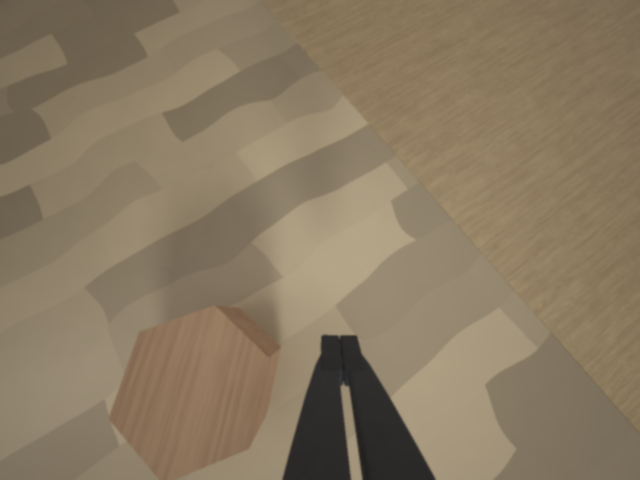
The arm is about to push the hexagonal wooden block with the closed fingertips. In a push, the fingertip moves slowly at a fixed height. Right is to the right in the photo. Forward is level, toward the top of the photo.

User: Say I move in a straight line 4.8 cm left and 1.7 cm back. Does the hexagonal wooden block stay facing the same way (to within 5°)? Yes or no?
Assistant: Yes
